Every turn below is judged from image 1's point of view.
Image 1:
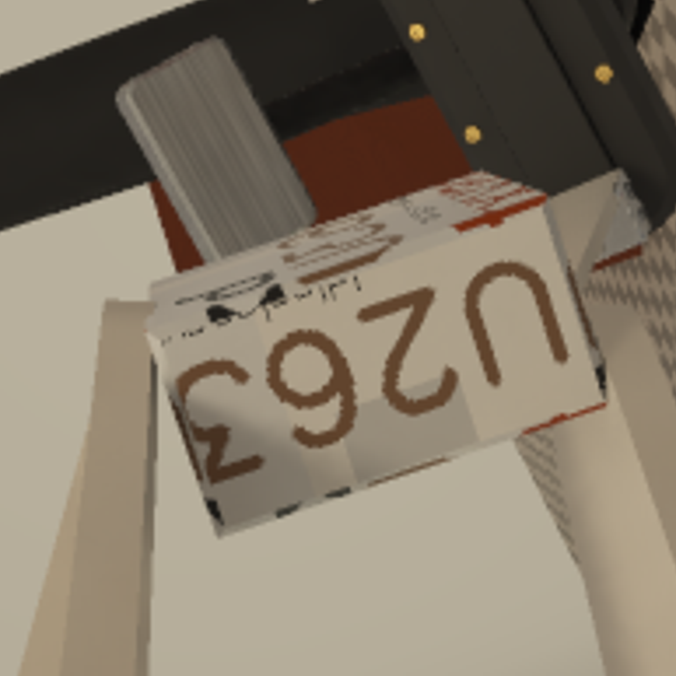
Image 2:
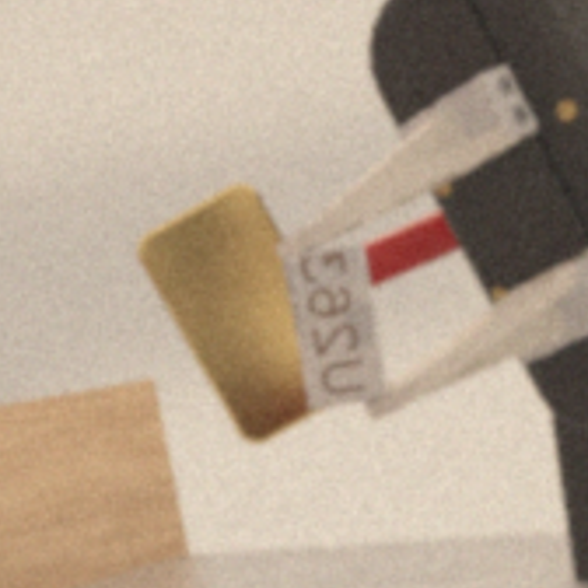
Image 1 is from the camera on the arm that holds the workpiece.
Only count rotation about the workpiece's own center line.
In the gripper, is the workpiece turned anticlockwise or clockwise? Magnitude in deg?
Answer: 19.2° anticlockwise

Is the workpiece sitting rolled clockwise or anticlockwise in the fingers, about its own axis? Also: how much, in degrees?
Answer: 19.2° anticlockwise
